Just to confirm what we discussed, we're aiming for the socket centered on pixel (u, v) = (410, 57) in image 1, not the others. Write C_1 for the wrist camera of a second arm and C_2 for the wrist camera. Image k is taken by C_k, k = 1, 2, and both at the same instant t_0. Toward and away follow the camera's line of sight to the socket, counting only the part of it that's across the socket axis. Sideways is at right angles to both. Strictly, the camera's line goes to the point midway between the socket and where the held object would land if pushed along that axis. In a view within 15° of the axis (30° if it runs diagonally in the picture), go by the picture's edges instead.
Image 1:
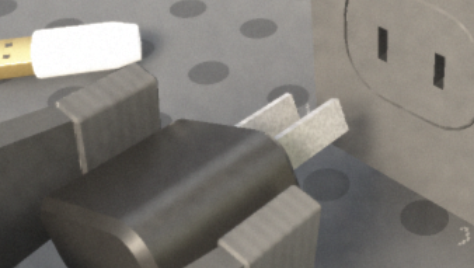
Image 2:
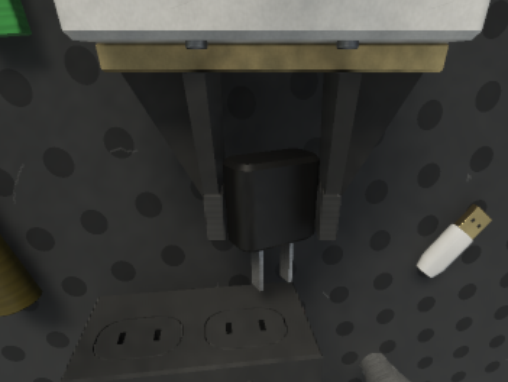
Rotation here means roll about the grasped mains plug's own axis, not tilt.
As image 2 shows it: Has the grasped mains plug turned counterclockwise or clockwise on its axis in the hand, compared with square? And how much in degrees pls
counterclockwise, 31°
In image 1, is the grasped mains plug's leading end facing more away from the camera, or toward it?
away
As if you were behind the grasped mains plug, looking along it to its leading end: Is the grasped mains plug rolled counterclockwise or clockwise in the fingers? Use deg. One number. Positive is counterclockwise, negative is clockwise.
31
